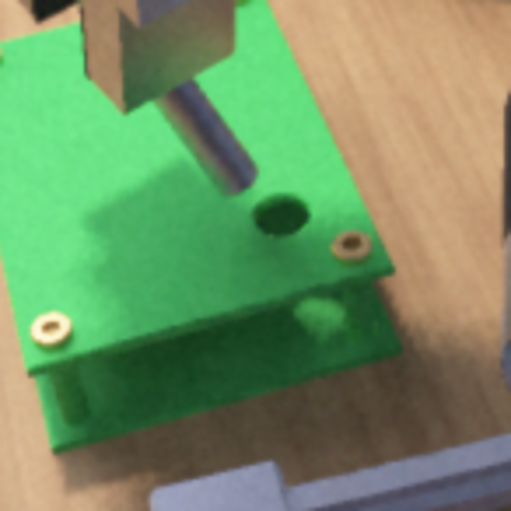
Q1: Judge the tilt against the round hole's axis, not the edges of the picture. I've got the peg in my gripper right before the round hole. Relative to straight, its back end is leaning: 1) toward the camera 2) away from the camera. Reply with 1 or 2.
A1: 2
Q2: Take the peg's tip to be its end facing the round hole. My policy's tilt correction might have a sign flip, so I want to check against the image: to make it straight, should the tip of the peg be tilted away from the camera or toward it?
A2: The tip should be tilted away from the camera.
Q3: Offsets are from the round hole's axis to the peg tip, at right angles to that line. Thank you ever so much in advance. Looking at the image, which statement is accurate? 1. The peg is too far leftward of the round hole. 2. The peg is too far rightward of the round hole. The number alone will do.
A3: 1
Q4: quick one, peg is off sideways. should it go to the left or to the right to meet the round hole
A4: to the right
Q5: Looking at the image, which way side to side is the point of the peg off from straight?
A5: Right
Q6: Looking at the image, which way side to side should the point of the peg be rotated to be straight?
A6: Left
